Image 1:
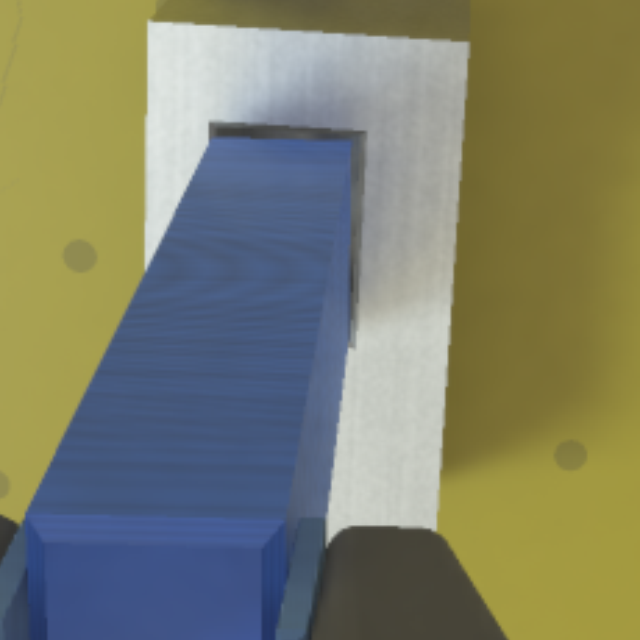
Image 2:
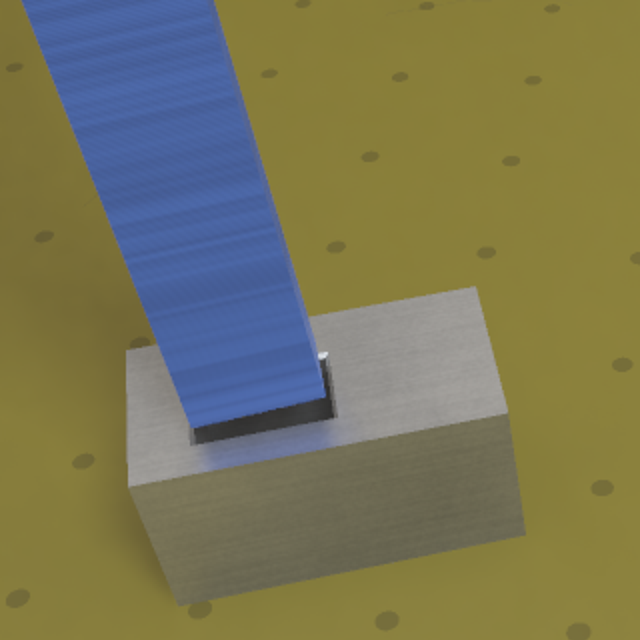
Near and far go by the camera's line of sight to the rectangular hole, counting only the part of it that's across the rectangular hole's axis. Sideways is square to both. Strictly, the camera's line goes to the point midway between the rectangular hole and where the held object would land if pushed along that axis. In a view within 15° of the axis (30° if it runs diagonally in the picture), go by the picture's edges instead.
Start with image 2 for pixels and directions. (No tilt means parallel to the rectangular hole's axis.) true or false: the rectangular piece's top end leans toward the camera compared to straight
false

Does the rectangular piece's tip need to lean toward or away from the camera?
It needs to lean away from the camera.

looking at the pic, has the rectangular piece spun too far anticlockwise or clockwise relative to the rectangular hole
anticlockwise
